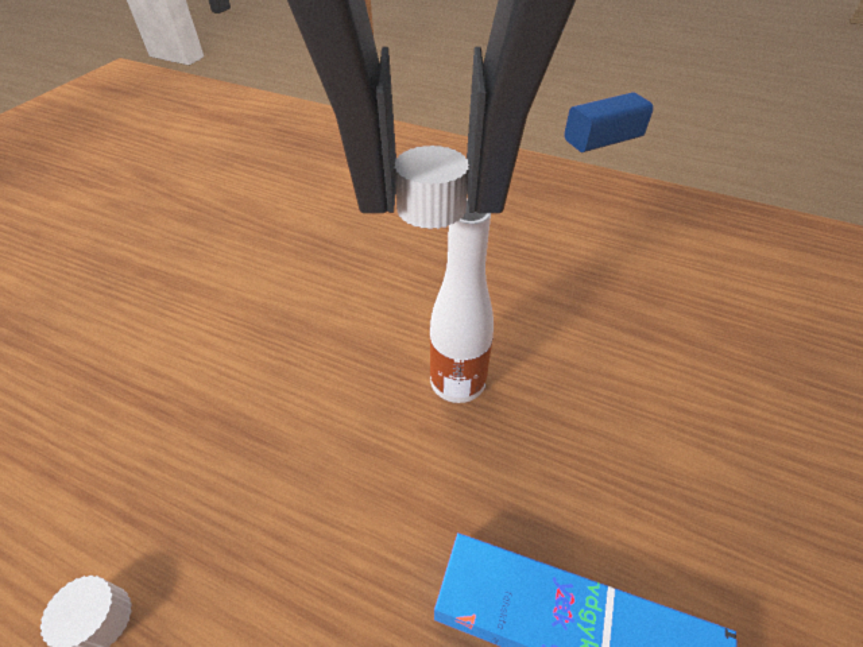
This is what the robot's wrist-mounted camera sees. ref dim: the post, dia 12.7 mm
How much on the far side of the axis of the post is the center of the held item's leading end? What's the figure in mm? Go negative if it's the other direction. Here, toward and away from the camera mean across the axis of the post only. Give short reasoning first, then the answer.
Leading end at (431, 207), post at (470, 210)
Gap along the axis ≈ 8.7 mm
Pushed straight on, it lands at (431, 232)
Its miss has a component of 23.3 px towards the camera
Scale that way ≈ 2.09 px/mm
Offset = 23.3 / 2.09 = 11.1 mm
=> -11.1
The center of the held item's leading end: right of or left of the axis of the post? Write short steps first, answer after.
Leading end at (431, 207), post at (470, 210)
Gap along the axis ≈ 8.7 mm
Pushed straight on, it lands at (431, 232)
Its miss has a component of 37.9 px left
Scale that way ≈ 3.36 px/mm
Offset = 37.9 / 3.36 = 11.3 mm
=> Left
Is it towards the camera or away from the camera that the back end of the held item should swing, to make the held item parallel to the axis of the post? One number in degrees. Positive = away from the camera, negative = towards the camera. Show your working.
If it were straight, the held item would be seen about 54° from end-on
It's seen about 56° from end-on
Its back end leans 56 - 54 = 2° away from the camera, so its leading end points towards the camera
=> -2
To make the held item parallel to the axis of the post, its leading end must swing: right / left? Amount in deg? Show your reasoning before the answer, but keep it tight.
Leading end at (431, 207)
10 mm back along its center line: (431, 175)
If it were straight, that would be at (431, 176)
The difference has a component of 0.0 px left
At about 3.81 px/mm, that's 0.0 / 3.81 = 0.0 mm
Its back end leans asin(0.0 / 10) = 0° that way
=> 0 deg
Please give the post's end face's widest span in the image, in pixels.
42
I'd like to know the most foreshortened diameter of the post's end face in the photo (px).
25
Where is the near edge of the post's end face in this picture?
(470, 223)
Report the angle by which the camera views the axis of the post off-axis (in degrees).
54
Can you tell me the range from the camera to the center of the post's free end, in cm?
15.5 cm
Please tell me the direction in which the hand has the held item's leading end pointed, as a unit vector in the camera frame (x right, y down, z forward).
[0.00, 0.68, 0.73]
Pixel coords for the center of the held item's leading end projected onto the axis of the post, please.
(472, 185)
